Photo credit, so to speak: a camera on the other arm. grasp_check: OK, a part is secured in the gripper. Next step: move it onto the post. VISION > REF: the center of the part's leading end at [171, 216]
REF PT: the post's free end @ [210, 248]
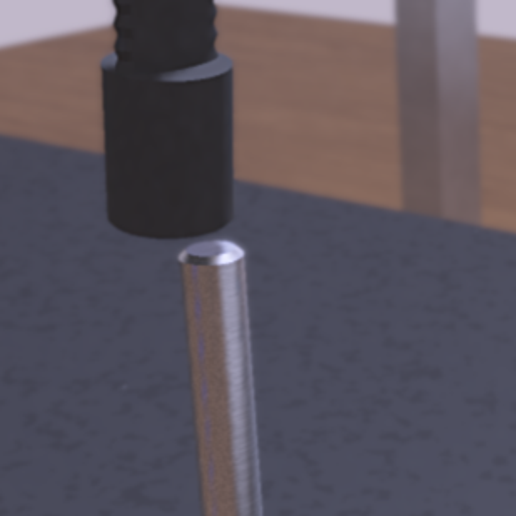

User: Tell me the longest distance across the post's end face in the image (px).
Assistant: 50 px

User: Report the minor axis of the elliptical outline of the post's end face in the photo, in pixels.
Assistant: 15 px

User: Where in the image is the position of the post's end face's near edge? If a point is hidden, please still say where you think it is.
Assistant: [211, 255]

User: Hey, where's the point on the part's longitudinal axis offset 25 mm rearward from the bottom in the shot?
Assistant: [166, 11]

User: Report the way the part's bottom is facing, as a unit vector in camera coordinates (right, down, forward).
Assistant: [-0.07, 0.92, 0.38]

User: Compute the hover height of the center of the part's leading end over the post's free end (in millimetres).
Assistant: 3.9 mm

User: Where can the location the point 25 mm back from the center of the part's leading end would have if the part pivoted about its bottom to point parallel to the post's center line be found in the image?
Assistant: [153, 8]

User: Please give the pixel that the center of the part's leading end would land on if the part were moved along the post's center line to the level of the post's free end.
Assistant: [173, 248]

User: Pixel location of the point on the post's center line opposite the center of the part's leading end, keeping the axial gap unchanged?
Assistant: [208, 217]

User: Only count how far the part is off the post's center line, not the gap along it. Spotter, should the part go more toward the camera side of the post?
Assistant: Yes

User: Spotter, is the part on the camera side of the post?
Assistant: No

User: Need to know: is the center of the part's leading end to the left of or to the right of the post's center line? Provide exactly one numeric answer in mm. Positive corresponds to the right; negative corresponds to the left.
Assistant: -4.3

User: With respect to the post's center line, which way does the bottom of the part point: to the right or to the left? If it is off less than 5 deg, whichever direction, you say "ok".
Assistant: ok

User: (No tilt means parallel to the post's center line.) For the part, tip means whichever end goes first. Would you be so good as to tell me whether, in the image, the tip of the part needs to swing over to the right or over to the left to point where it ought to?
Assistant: It needs to swing 3.2° over to the right.

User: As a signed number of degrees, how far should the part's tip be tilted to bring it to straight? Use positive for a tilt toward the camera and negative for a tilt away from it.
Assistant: +5.1°
